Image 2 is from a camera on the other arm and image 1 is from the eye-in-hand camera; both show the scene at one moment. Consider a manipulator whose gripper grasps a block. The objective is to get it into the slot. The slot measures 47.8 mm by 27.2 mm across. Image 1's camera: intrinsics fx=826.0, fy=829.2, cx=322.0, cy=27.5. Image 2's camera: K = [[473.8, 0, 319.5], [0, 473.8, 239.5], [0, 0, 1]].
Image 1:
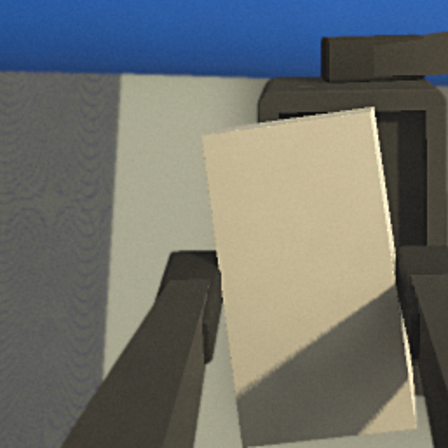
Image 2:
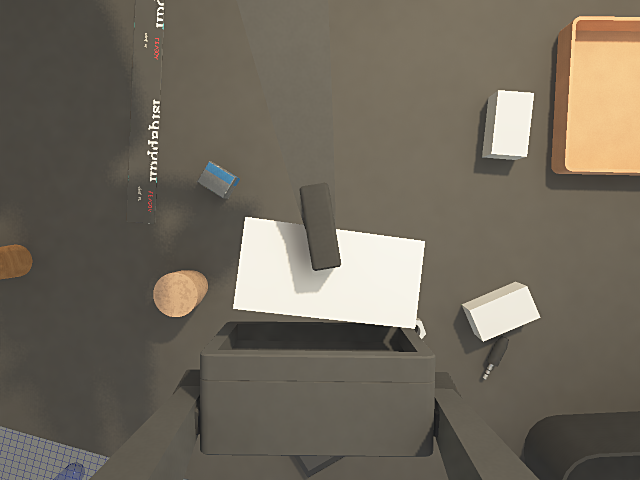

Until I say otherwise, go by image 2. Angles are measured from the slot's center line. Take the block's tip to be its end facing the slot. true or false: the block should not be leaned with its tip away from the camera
false

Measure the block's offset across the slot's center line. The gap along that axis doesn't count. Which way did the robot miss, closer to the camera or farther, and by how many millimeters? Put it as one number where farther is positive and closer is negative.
+6.4 mm

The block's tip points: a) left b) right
a

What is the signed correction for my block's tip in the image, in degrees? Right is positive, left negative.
6°
